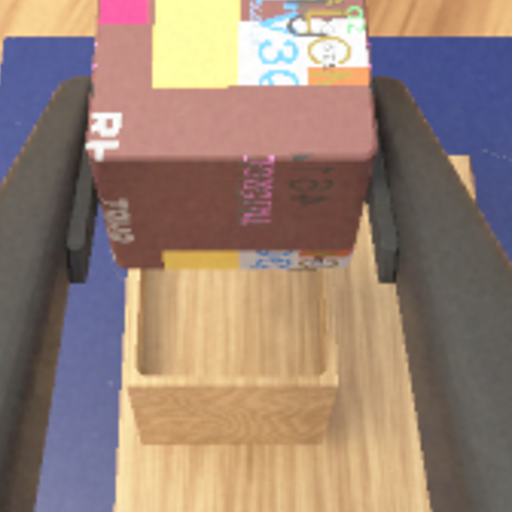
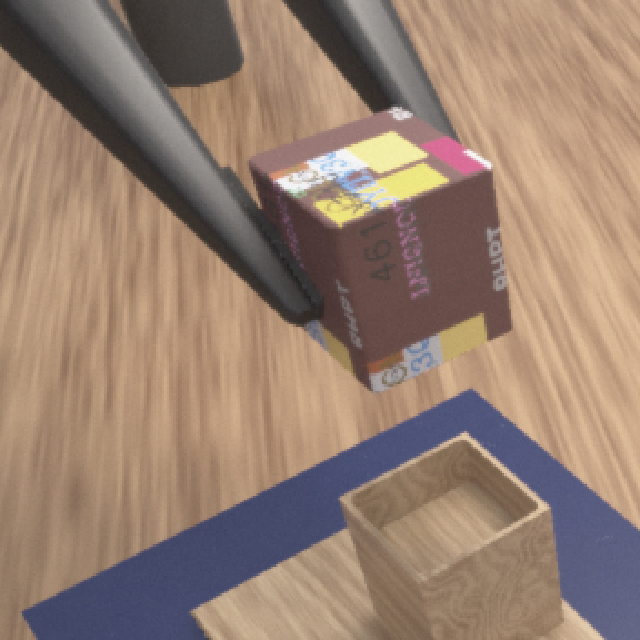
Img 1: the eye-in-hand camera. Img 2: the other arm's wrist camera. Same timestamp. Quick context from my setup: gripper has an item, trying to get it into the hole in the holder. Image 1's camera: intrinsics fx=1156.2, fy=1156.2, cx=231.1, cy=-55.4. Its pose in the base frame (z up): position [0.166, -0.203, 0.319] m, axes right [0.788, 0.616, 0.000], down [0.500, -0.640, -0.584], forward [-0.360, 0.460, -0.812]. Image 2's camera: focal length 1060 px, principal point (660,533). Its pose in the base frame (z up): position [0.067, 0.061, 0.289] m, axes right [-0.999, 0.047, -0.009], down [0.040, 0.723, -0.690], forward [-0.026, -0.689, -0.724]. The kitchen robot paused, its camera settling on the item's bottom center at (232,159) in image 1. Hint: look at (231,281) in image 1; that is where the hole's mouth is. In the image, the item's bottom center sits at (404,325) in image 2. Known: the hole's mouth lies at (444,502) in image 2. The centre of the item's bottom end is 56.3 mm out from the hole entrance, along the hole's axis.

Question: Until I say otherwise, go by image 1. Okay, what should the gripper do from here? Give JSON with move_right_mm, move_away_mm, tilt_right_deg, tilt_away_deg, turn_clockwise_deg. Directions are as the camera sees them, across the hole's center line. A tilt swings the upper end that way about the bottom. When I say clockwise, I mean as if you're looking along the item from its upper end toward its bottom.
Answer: {"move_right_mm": -0.1, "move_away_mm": 0.0, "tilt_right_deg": 0, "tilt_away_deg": 0, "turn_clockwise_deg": 0}
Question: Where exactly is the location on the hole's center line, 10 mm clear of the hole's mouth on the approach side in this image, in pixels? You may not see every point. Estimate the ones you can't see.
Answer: (231,263)
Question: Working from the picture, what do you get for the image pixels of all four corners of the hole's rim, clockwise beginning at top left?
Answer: (143,194), (320,194), (329,376), (134,376)
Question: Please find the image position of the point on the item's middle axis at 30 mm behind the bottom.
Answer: (232,66)
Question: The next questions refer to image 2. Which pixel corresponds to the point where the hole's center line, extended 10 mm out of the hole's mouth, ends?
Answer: (437,475)
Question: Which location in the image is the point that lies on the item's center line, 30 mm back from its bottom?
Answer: (377,203)
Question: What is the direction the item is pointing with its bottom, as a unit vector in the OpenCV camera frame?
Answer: [0.01, 0.69, 0.72]
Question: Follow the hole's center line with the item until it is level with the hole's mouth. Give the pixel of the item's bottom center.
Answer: (443,502)
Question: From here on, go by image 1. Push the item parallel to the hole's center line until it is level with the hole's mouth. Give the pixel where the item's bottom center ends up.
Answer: (232,281)
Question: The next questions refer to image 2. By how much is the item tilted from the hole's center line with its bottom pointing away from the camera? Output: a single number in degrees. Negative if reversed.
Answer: 0
